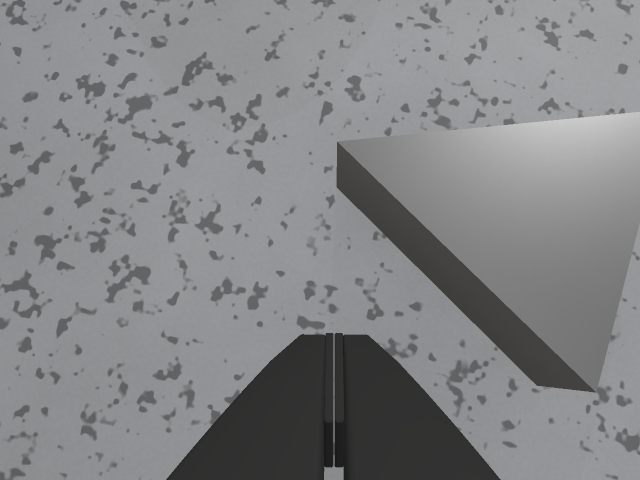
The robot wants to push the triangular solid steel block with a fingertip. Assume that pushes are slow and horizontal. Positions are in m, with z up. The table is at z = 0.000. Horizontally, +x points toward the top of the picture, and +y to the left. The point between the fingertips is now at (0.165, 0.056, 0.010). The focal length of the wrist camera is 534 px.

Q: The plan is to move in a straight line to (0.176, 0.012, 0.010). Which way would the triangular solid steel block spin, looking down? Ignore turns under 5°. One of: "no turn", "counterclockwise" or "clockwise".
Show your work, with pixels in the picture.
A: The push goes from (334, 355) to (539, 299).
In the picture, it goes mostly right.
The center of mass is at (507, 226). Projected to the push's height, it's at (501, 230).
The push's line passes below the center of mass.
Pushing right, below the center of mass, turns it counterclockwise.
Answer: counterclockwise

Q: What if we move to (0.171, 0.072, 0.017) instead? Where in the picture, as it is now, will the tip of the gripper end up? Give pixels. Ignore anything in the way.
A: (252, 321)

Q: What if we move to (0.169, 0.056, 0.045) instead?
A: (334, 322)
